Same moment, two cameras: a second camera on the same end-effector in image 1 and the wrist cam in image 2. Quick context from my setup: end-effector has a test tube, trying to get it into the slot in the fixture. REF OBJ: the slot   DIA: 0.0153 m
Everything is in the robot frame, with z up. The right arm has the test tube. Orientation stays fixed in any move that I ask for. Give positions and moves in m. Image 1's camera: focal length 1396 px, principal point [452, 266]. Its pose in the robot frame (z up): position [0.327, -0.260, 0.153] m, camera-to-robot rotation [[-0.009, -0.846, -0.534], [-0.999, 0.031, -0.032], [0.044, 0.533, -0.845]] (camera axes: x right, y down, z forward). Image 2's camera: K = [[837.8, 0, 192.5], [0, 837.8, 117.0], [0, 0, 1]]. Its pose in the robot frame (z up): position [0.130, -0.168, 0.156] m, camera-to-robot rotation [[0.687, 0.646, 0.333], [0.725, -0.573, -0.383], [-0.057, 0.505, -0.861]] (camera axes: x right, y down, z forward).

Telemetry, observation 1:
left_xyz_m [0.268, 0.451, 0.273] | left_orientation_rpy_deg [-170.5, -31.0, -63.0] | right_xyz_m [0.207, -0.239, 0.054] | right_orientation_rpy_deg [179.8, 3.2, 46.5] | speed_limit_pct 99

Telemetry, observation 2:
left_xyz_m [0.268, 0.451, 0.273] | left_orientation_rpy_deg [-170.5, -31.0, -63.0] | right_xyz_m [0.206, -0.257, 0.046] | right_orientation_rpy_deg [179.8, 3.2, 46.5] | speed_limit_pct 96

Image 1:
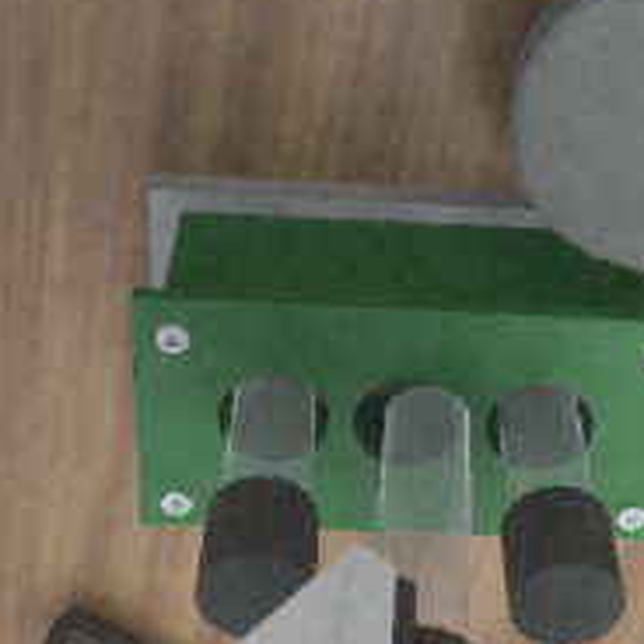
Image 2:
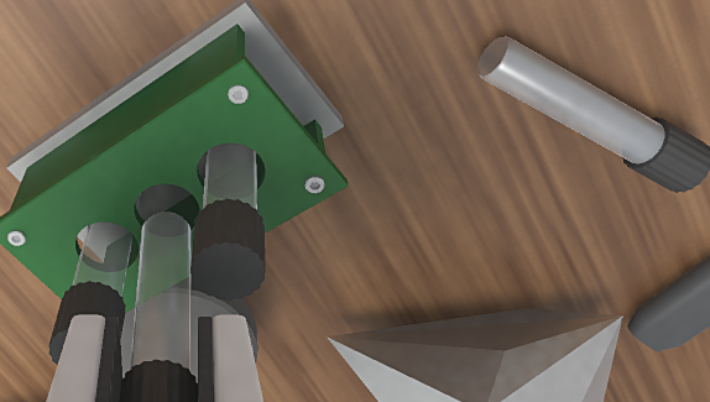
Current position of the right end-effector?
[0.206, -0.257, 0.046]

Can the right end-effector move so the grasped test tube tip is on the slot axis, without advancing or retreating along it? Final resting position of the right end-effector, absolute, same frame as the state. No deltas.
[0.203, -0.254, 0.046]
